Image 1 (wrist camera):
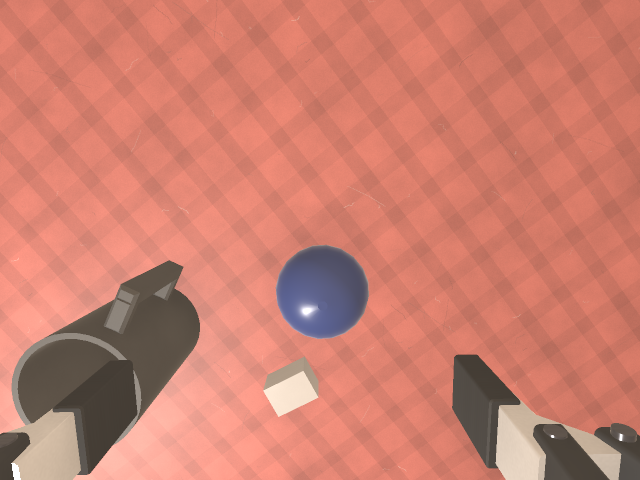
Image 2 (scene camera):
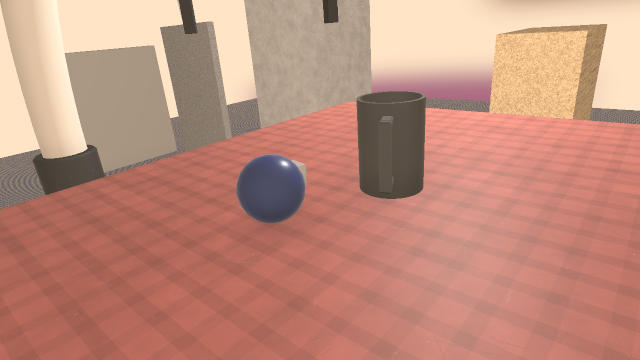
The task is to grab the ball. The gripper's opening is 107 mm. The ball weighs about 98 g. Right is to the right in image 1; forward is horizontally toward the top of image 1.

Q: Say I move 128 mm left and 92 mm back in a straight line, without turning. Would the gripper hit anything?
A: No
